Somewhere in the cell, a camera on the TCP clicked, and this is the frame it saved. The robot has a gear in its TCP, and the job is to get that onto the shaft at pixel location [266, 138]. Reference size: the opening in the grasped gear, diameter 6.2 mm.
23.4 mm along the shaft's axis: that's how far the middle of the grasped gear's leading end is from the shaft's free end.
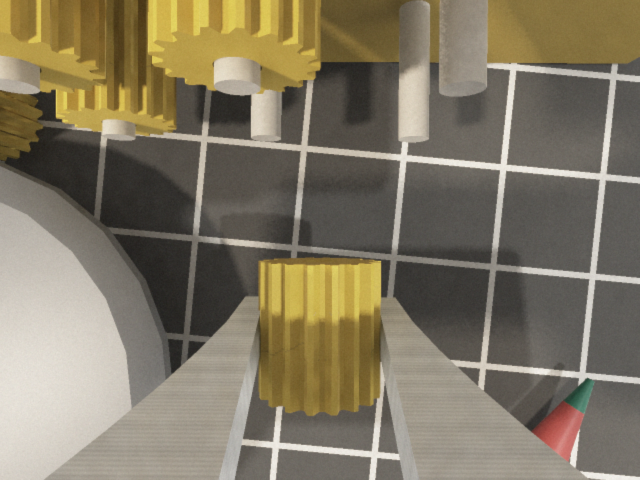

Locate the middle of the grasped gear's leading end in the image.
[319, 260]
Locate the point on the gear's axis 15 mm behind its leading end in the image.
[319, 346]
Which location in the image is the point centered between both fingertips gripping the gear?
[320, 309]
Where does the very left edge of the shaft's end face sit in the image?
[251, 137]
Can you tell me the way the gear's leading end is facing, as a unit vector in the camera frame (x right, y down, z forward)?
[0.00, -1.00, -0.01]
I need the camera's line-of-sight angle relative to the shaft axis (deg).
78
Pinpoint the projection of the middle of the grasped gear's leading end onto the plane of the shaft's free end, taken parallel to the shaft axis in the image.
[320, 126]
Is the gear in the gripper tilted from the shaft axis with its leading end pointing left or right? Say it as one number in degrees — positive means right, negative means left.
0
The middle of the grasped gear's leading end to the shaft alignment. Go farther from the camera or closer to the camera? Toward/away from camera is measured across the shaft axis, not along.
Farther
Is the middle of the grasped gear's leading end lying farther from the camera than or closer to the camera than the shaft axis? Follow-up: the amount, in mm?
10 mm closer
